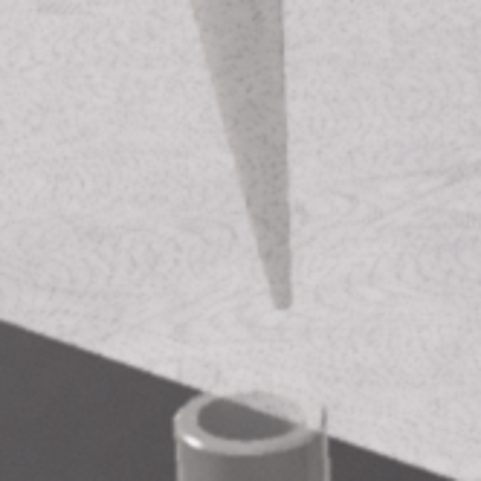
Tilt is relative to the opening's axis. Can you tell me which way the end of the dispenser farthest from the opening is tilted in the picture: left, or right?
Left
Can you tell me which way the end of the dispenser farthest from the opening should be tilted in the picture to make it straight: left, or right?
Right
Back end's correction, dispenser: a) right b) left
a
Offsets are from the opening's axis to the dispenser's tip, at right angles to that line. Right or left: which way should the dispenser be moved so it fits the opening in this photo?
left
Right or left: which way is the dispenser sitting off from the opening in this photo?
right
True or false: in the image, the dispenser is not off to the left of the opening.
True
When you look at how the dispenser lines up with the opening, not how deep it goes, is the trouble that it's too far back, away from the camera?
Yes
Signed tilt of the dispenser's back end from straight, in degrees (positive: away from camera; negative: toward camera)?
-17°
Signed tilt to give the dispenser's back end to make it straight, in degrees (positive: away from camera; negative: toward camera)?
+17°
